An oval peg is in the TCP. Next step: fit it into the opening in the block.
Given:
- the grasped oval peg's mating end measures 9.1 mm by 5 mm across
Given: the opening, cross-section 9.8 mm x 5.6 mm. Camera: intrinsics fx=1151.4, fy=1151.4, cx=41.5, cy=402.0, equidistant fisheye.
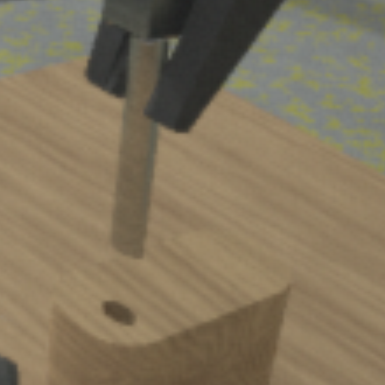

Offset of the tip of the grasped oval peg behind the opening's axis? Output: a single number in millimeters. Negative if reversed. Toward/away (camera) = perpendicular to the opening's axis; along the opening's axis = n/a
0.0
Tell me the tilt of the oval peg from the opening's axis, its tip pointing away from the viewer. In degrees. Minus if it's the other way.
0
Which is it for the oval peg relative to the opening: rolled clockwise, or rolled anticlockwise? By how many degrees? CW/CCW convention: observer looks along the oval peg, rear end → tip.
Unclear from this view: somewhere between 14 degrees clockwise and 19 degrees anticlockwise. I'd look again from closer, or from another side.
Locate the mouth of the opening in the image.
(118, 312)
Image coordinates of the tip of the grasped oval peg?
(126, 247)
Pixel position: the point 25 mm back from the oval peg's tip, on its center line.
(139, 134)
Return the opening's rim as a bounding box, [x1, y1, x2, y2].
[101, 300, 136, 325]
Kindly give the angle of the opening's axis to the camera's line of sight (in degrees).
55
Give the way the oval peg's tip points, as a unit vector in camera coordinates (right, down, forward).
[-0.06, 0.77, 0.64]
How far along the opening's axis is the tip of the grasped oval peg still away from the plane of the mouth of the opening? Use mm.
15.9 mm
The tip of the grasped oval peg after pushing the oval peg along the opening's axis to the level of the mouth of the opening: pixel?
(119, 312)
